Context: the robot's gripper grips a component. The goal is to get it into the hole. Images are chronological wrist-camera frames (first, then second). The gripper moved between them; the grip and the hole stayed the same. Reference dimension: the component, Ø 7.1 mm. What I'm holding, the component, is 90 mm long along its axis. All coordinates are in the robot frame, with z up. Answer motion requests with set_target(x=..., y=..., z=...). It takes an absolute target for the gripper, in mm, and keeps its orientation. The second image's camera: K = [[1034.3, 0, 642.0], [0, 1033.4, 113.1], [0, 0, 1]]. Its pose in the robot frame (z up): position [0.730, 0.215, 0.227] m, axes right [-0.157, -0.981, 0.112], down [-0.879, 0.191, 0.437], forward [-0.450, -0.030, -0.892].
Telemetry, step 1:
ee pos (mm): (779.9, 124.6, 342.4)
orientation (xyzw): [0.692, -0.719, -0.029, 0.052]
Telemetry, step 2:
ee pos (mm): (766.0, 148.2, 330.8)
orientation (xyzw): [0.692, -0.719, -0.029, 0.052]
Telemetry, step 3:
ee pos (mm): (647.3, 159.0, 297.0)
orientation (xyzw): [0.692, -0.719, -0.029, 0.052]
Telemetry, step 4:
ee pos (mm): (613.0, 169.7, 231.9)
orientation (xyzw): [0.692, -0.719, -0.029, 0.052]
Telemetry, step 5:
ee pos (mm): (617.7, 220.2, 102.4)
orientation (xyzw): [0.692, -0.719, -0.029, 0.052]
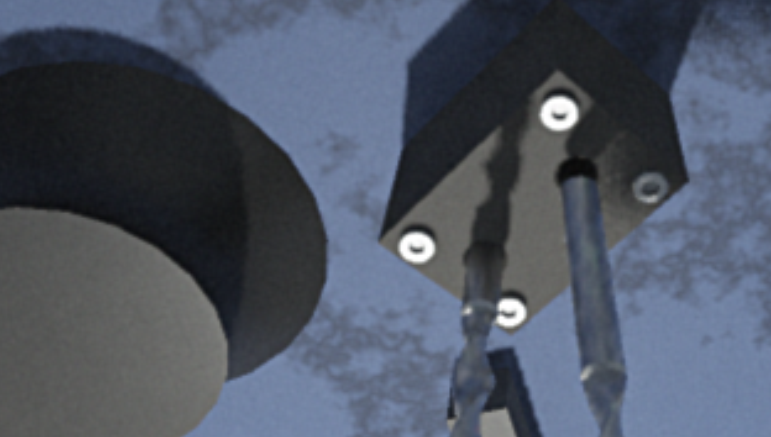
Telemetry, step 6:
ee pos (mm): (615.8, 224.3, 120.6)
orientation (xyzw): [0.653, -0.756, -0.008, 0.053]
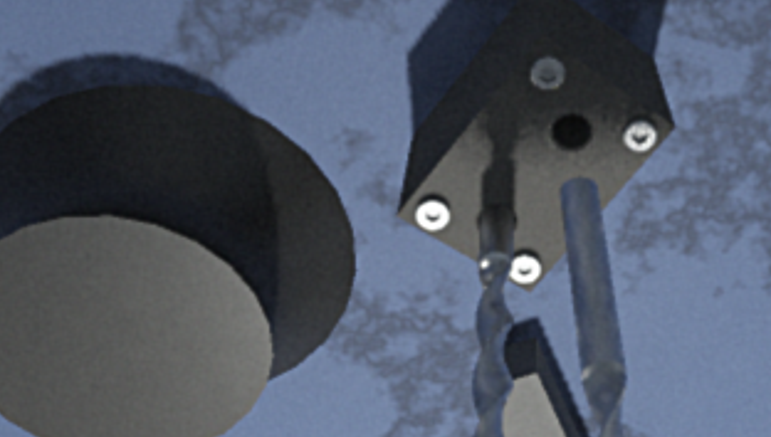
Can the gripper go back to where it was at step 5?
set_target(x=617.7, y=220.2, z=102.4)
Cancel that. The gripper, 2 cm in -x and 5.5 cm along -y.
set_target(x=595.8, y=169.3, z=120.6)
